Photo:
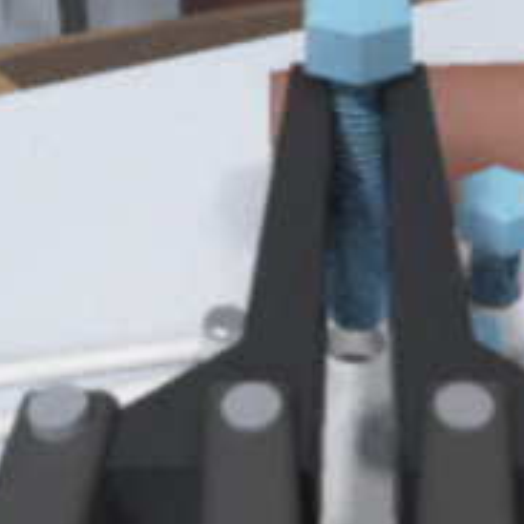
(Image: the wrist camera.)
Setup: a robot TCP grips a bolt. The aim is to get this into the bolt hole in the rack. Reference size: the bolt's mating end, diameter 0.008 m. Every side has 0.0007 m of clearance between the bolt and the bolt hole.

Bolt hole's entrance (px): [354, 341]
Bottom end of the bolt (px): [357, 315]
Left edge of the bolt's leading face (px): [329, 315]
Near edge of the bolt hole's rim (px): [353, 363]
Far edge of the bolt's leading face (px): [358, 297]
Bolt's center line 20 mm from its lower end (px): [357, 189]
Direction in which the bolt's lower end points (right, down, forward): [0.00, 0.90, 0.45]
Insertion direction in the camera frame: [-0.02, 0.89, 0.46]
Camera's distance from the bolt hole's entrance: 17.5 cm
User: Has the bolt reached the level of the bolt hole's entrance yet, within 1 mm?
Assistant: No
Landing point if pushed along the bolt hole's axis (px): [355, 386]
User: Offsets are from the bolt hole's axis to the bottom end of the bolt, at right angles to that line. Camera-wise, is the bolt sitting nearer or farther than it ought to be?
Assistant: nearer
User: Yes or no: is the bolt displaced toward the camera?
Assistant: Yes
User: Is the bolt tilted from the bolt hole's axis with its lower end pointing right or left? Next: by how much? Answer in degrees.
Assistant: 1 degree right
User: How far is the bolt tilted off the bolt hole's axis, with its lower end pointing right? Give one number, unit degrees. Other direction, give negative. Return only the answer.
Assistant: 1
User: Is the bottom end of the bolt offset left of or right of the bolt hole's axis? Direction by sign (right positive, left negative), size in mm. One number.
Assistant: 0
